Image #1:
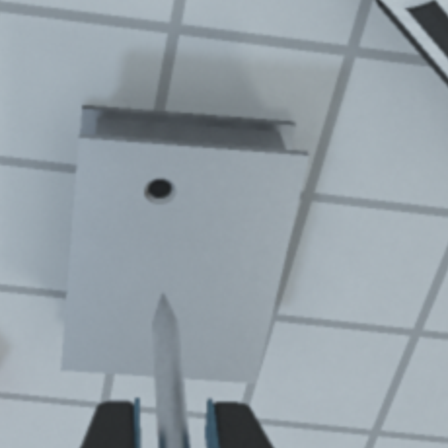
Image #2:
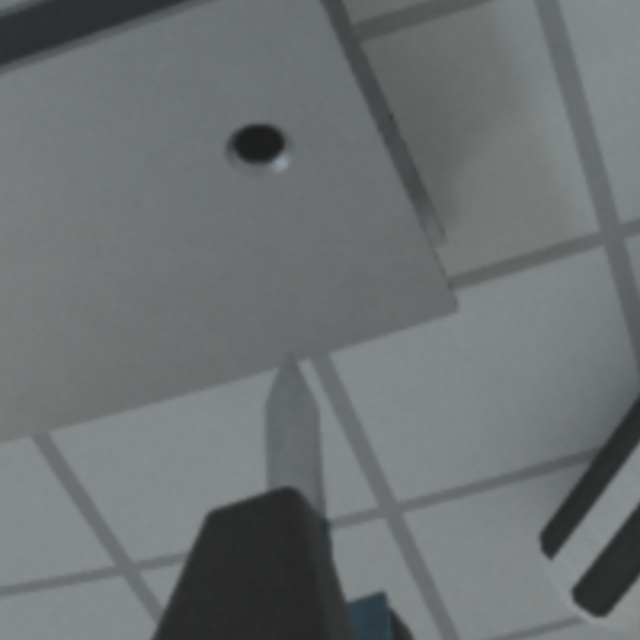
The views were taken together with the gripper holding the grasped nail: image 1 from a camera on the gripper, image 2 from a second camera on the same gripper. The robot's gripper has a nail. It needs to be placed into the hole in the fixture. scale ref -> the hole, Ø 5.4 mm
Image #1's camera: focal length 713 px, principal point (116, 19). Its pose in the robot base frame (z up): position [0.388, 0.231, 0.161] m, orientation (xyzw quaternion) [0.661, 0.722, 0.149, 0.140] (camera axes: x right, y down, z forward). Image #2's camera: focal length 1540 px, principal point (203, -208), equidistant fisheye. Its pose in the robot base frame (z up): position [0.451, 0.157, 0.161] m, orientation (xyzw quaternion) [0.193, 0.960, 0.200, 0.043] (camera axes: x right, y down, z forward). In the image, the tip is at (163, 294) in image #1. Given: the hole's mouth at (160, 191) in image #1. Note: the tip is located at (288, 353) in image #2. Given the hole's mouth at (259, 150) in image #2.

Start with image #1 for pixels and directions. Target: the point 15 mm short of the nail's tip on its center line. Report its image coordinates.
(168, 366)
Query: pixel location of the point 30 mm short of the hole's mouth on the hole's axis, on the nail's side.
(168, 295)
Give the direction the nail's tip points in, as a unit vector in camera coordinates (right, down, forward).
[0.01, -0.40, 0.92]
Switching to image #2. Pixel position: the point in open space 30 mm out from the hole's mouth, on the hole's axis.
(268, 353)
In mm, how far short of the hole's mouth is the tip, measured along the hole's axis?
32.2 mm
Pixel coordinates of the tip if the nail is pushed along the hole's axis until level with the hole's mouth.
(275, 133)
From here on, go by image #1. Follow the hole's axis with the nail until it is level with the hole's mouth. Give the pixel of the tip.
(155, 182)
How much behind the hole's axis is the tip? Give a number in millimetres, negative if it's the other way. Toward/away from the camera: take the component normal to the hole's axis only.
-2.5
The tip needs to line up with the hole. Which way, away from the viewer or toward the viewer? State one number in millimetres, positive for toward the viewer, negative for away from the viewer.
-2.5
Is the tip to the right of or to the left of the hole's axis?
Left
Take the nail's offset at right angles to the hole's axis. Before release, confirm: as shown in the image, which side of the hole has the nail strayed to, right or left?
Left
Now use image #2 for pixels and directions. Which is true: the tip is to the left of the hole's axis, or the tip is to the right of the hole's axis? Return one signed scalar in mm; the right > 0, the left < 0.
1.7
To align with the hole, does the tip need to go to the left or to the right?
Left
